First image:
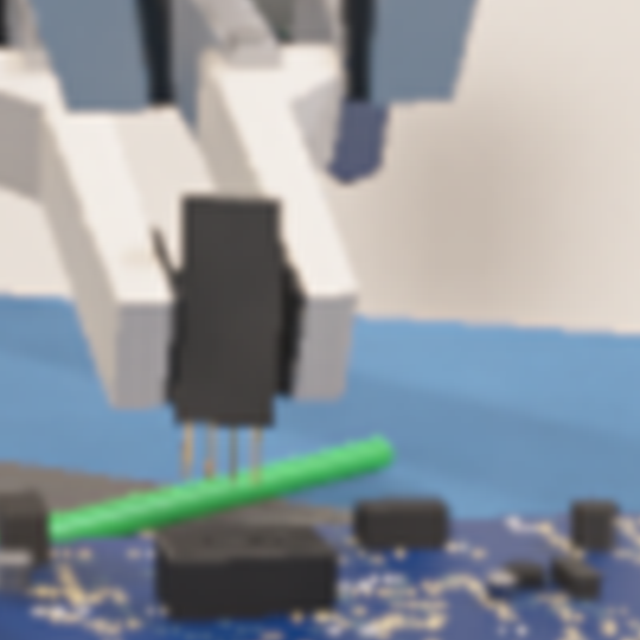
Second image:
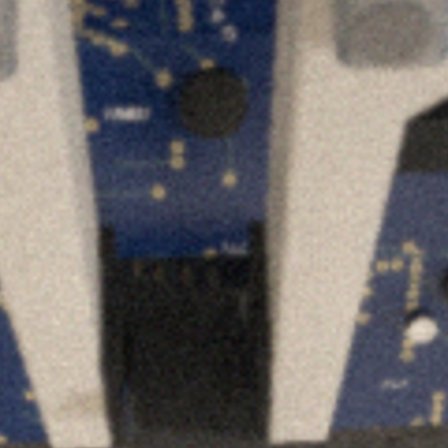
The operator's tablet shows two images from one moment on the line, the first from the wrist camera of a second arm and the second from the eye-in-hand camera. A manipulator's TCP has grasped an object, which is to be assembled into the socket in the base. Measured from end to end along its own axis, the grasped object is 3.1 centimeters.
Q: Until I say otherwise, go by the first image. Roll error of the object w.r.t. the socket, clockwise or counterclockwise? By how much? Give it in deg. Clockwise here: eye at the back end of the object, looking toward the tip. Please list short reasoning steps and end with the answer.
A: Across its tip, its midline runs from [182, 479] to [258, 481]
Matched to the socket, that would run from [183, 481] to [257, 480]
So it's rolled about 10° clockwise
Answer: clockwise, 10°
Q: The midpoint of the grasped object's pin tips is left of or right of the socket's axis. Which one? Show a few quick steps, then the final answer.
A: Tip at [220, 480], socket at [244, 539]
Gap along the axis ≈ 3.9 mm
Pushed straight in, it lands at [220, 514]
Its miss has a component of 24.6 px left
Scale that way ≈ 9.24 px/mm
Offset = 24.6 / 9.24 = 2.7 mm
Answer: left
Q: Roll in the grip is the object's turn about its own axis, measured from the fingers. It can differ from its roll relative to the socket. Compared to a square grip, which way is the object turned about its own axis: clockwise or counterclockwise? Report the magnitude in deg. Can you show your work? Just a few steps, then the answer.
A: Across its tip, its midline runs from [182, 479] to [258, 481]
Square in the fingers, that would run from [183, 481] to [257, 480]
So it's rolled about 10° clockwise
Answer: clockwise, 10°
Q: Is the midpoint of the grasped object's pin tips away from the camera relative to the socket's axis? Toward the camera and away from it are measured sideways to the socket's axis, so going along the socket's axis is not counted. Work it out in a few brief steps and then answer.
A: The first image: tip at [220, 480], socket at [244, 539]
The second image: tip at [174, 268], socket at [180, 333]
Let g be the gap along the axis, d the offset away from the first image's camera, and s the offset to the right in the first image
s ≈ -2.7 mm
In the first image it looks 6.4 mm out along the axis: 0.96 g + 0.28 d = 6.4
In the second image it looks -6.4 mm out along the axis: 0.54 g - 0.81 d + 0.2 s = -6.4
Solving: g = 3.8 mm, d = 9.8 mm
Answer: yes
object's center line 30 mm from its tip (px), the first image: [232, 207]
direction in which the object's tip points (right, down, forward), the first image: [-0.05, 0.98, 0.20]
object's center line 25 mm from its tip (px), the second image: [193, 408]
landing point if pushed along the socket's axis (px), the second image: [173, 249]
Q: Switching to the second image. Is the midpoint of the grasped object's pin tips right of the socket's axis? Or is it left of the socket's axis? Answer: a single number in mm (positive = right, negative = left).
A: -0.2
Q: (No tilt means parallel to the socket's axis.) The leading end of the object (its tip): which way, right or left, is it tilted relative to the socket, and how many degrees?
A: Left, 2°
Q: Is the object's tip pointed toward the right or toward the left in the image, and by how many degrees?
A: Toward the left, 2°
